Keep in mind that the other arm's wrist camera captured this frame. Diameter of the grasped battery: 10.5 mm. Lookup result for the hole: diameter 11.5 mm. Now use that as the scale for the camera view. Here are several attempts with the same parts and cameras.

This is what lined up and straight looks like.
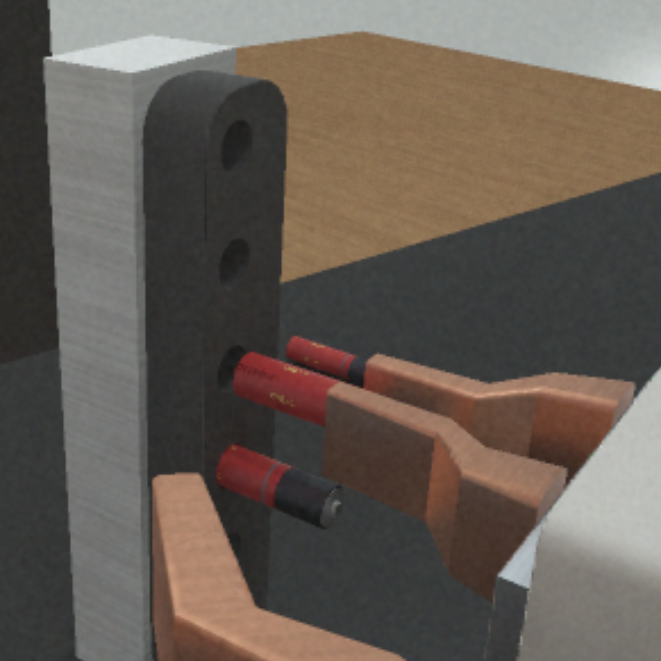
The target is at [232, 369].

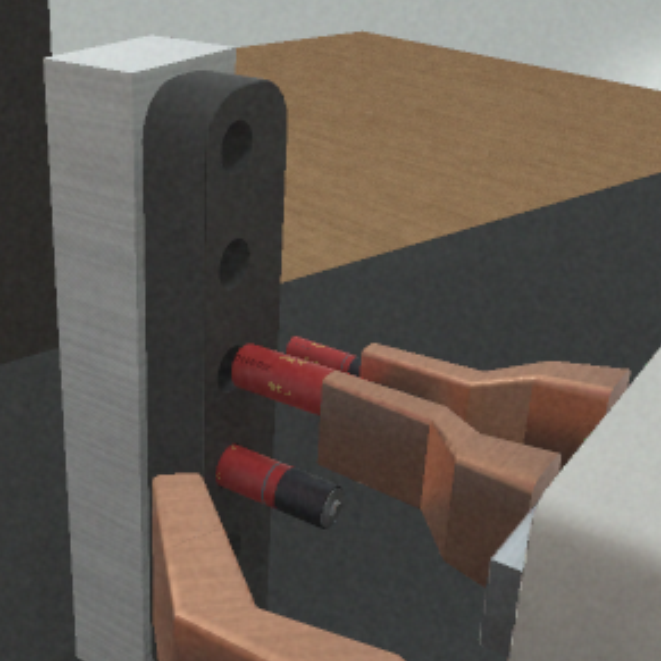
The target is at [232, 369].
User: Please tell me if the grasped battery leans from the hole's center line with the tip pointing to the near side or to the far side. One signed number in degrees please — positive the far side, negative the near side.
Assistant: 2.4
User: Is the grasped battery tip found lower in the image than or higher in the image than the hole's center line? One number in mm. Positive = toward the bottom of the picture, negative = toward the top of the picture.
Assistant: -1.8
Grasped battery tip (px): [243, 365]
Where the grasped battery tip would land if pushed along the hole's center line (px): [236, 362]

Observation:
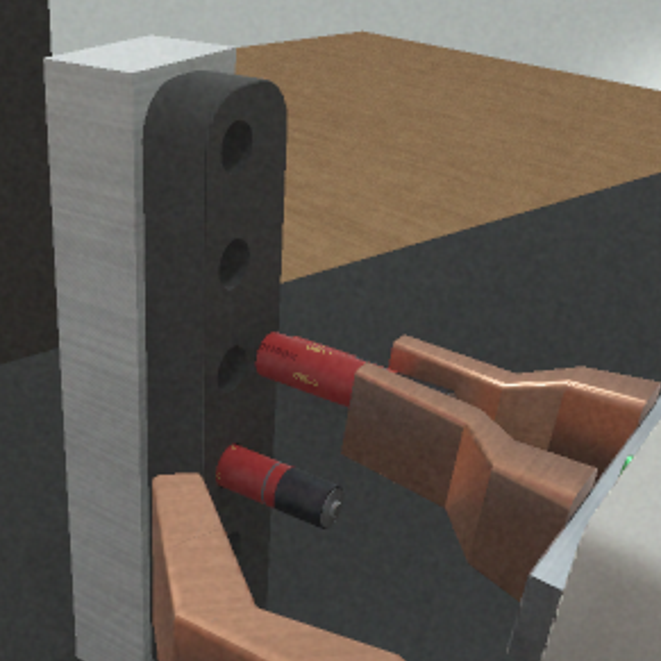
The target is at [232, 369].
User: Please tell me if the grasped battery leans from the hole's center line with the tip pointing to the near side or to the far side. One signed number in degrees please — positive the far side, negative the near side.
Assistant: 0.9
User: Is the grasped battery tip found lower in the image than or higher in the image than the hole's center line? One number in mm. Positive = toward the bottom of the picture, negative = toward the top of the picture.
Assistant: -6.0
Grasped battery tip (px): [267, 353]
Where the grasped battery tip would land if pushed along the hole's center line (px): [243, 345]

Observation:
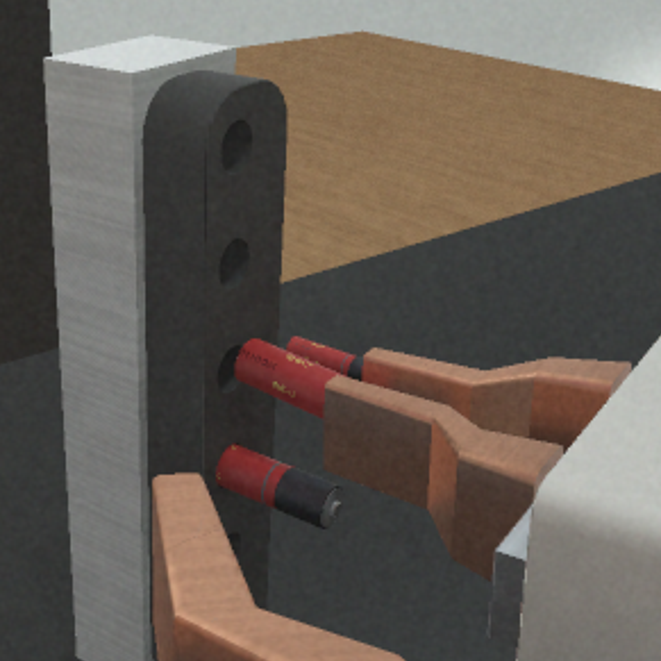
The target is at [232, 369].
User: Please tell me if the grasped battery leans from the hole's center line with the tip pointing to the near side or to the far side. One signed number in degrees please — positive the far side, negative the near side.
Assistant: -2.6
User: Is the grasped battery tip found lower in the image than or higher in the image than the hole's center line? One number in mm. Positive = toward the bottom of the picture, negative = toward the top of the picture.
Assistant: -3.3
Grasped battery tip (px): [246, 359]
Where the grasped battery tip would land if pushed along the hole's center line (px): [236, 355]

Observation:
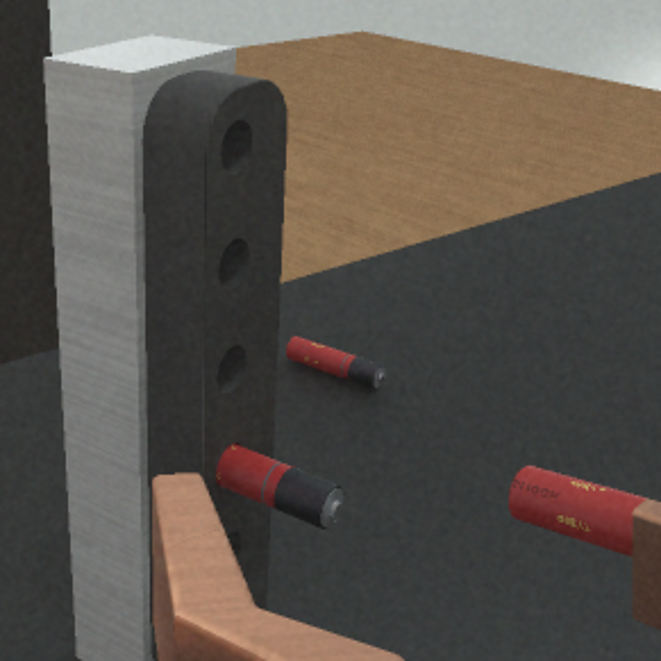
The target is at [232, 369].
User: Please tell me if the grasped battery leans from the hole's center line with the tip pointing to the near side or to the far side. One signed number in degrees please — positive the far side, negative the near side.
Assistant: 15.5
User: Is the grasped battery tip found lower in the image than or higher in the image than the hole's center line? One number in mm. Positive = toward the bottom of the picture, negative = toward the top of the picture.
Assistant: 4.0
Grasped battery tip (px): [522, 492]
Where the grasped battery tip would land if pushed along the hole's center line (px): [219, 383]

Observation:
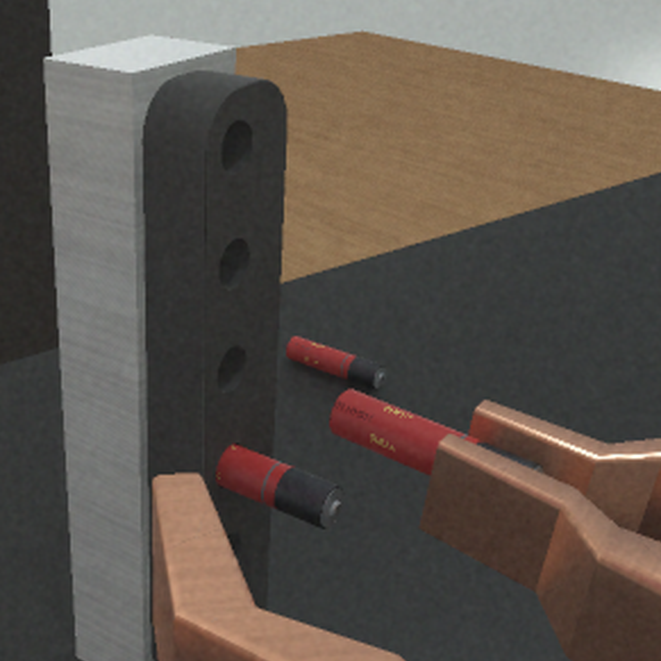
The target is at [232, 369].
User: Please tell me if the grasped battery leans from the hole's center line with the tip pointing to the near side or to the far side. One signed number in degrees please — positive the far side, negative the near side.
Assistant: 4.6
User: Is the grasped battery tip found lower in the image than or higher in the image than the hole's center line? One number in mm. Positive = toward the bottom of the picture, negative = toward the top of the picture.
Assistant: 0.8
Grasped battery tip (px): [342, 411]
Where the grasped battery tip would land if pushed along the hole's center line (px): [236, 374]

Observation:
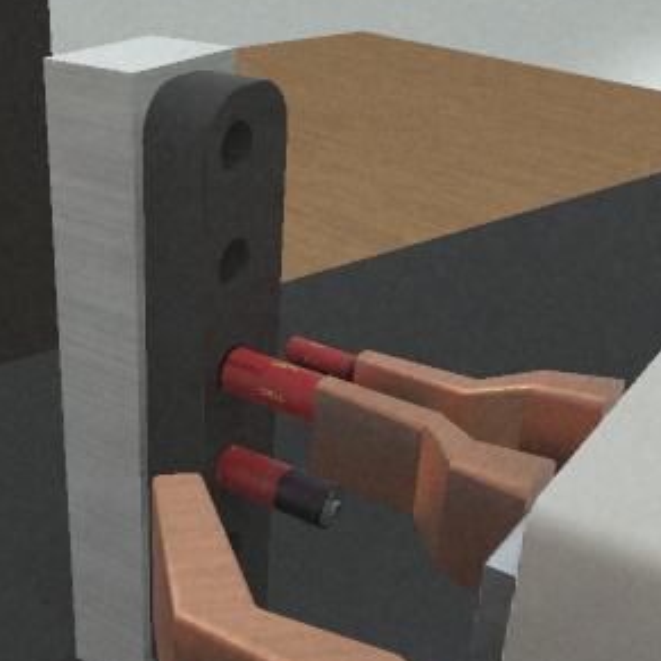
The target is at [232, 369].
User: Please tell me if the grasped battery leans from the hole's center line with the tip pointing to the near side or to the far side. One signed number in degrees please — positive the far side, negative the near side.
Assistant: 0.0
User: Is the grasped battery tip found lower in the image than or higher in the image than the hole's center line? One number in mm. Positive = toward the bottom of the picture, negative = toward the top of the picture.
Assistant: -0.1
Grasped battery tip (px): [233, 369]
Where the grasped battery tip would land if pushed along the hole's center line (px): [226, 367]

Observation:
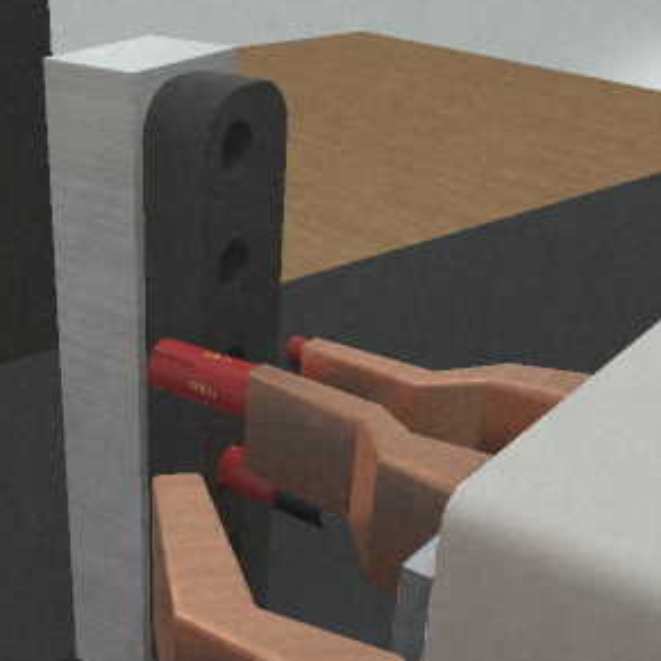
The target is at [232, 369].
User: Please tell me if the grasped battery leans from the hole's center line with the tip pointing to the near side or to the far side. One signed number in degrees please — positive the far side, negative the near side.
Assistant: -4.6
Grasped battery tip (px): [160, 362]
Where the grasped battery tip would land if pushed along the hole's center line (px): [155, 360]
